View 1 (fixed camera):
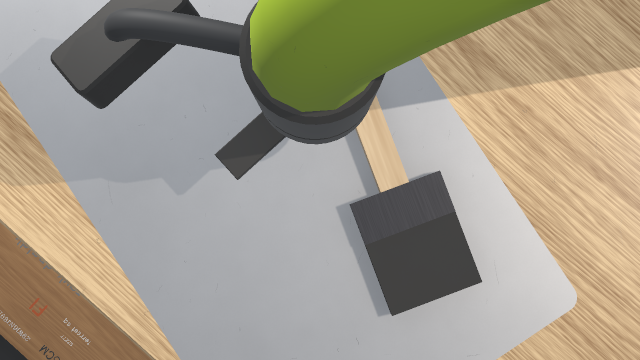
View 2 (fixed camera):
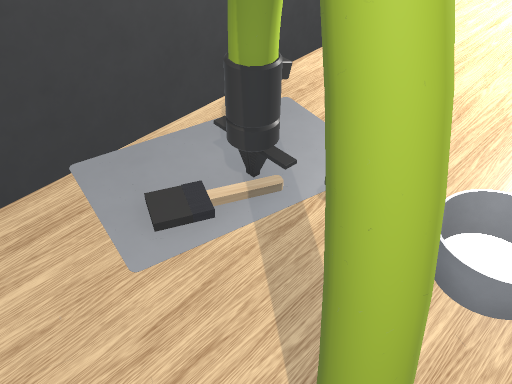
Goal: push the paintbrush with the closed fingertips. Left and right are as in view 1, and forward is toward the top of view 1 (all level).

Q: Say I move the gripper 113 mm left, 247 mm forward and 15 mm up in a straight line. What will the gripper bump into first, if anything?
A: Nothing
